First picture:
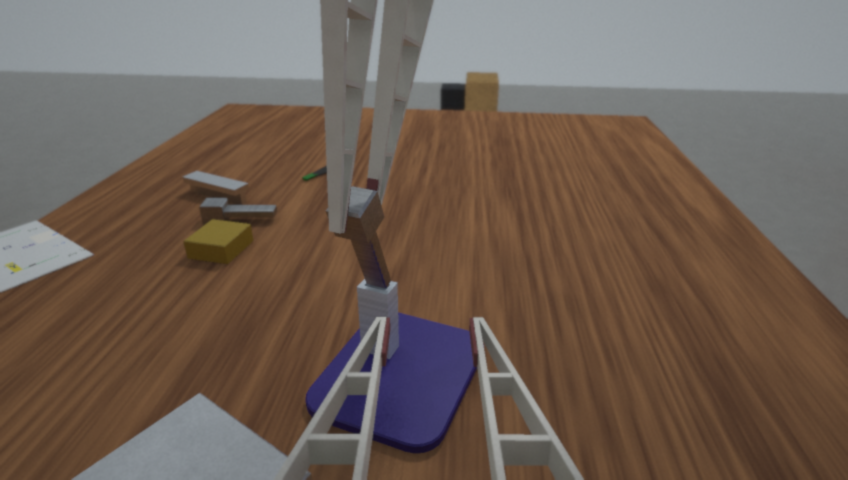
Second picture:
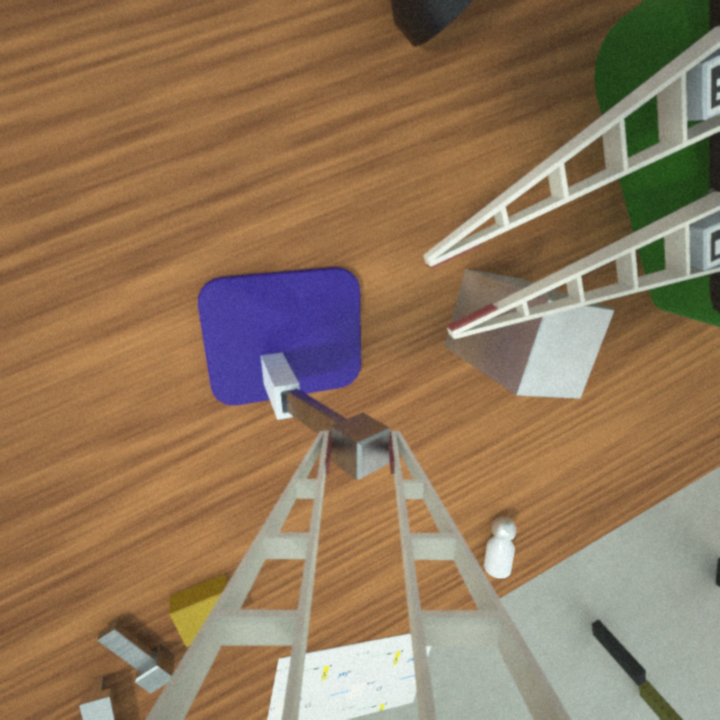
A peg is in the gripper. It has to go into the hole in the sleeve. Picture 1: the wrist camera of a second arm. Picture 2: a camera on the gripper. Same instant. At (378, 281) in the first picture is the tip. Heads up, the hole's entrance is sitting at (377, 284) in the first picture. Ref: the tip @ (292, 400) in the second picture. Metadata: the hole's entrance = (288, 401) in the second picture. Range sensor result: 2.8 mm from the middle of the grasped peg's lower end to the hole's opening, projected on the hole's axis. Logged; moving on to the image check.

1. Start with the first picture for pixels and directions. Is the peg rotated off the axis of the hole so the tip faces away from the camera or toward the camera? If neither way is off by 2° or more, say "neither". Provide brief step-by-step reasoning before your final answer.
If it were straight, the peg would be seen about 56° from end-on
It's seen about 39° from end-on
Its back end leans 56 - 39 = 17° toward the camera, so its tip points away from the camera
Answer: Away

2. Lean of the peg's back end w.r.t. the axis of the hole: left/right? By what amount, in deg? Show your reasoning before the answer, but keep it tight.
Tip at (378, 281)
50 mm back along its center line: (350, 199)
If it were straight, that would be at (373, 174)
The difference has a component of 23.4 px left
At about 2.68 px/mm, that's 23.4 / 2.68 = 8.7 mm
Its back end leans asin(8.7 / 50) = 10° that way, so its tip points right
Answer: Left, 10°

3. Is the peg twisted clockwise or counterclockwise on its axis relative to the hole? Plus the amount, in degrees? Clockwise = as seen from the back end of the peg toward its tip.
Clockwise, 1°

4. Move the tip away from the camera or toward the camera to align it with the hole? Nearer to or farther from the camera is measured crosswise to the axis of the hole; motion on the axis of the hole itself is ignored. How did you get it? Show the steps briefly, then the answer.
The first picture: tip at (378, 281), hole at (377, 284)
The second picture: tip at (292, 400), hole at (288, 401)
Let g be the gap along the axis, d the offset away from the first picture's camera, and s the offset to the right in the first picture
s ≈ 0.7 mm
In the first picture it looks 1.2 mm out along the axis: 0.83 g + 0.56 d = 1.2
In the second picture it looks 1.8 mm across the axis (right is positive): -0.98 d - 0.2 s = 1.8
Solving: g = 2.8 mm, d = -2.0 mm
Answer: Away

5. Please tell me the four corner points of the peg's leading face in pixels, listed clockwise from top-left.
(371, 274), (392, 279), (386, 289), (365, 284)

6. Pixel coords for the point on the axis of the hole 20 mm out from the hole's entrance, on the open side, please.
(375, 245)

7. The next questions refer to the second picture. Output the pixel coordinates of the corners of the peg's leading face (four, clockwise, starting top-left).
(286, 391), (297, 387), (298, 409), (287, 413)

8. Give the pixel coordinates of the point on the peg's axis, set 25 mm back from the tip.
(329, 425)

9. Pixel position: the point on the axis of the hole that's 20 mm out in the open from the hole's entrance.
(298, 425)

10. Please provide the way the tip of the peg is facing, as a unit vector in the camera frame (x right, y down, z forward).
[-0.65, -0.30, 0.70]

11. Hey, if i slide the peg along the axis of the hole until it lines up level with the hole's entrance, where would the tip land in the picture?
(291, 397)

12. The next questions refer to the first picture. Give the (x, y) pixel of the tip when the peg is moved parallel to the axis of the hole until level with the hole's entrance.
(379, 287)

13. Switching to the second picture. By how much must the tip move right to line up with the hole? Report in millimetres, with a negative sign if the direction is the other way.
-1.8

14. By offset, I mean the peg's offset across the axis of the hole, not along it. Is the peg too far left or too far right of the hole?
right
